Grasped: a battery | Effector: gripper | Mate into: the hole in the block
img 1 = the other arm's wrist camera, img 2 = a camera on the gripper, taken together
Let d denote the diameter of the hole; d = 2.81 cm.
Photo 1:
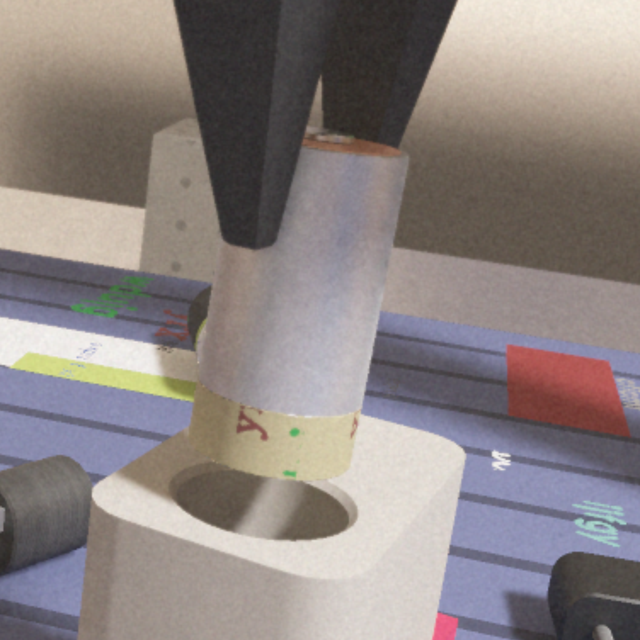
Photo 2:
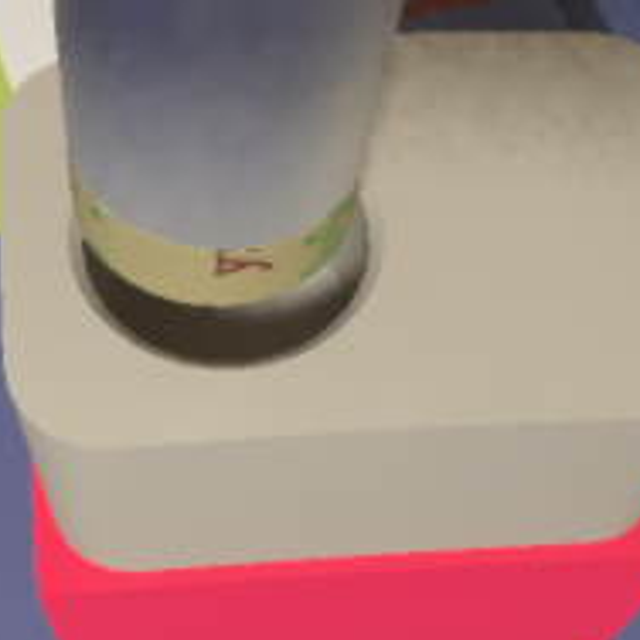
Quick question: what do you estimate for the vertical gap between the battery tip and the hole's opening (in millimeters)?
9 mm

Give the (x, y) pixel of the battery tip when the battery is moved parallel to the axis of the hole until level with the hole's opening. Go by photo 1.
(261, 500)

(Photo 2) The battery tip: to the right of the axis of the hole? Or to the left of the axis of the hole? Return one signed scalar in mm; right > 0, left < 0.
-1

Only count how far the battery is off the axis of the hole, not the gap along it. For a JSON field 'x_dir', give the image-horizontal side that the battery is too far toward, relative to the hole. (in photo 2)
left

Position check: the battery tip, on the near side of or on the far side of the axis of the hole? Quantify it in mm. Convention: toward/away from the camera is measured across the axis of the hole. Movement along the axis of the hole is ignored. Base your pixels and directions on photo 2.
0 mm

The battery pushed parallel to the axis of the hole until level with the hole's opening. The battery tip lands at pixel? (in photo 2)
(215, 231)

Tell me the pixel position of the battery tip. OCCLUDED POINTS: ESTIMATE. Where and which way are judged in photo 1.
(268, 450)

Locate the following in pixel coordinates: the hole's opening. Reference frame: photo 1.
(263, 498)

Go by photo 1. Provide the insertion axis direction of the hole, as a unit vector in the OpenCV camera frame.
[-0.10, 0.96, 0.27]

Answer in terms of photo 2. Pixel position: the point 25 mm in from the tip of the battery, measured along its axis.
(224, 19)

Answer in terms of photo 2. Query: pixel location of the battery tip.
(213, 184)

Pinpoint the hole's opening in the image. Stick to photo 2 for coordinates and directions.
(226, 229)

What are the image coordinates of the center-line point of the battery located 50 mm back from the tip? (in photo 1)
(323, 139)

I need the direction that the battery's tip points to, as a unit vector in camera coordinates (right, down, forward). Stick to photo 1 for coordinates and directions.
[-0.14, 0.96, 0.23]

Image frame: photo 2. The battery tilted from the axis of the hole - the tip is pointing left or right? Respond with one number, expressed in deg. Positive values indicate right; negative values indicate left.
-3

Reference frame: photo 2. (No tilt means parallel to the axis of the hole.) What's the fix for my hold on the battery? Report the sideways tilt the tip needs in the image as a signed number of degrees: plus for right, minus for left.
3°
